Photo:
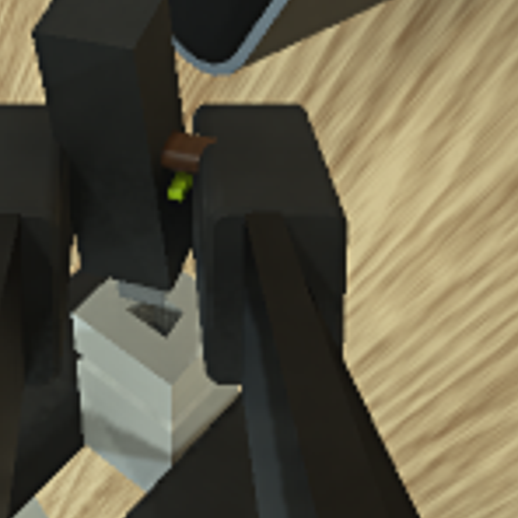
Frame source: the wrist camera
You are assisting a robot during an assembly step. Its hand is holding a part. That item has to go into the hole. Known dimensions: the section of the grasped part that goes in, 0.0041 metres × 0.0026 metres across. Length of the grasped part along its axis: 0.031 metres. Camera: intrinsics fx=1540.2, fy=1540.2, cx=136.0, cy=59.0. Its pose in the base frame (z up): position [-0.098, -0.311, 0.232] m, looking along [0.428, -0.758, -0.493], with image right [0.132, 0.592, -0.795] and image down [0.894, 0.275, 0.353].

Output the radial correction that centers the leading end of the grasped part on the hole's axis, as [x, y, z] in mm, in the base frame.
[-0.3, -0.3, -1.2]
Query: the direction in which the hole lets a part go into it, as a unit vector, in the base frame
[0.93, -0.34, -0.13]
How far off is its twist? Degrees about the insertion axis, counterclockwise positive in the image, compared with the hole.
+20
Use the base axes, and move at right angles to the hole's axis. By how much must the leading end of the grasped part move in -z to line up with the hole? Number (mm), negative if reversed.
1.2
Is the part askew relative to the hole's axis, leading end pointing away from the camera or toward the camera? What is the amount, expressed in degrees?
5 degrees toward
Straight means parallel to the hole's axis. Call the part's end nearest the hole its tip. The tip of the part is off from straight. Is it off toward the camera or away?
toward
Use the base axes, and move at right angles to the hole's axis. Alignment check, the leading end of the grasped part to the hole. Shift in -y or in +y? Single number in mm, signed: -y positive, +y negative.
0.3
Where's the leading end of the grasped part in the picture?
(147, 291)
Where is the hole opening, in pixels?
(157, 312)
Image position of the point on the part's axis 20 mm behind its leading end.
(118, 119)
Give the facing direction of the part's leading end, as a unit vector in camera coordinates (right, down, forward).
[0.12, 0.75, 0.65]
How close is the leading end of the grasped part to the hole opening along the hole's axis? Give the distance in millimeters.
4.6 mm
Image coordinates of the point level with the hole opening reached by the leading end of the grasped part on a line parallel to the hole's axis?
(148, 322)
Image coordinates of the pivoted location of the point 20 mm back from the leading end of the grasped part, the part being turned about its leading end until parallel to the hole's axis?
(143, 135)
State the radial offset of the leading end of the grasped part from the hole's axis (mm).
1.3
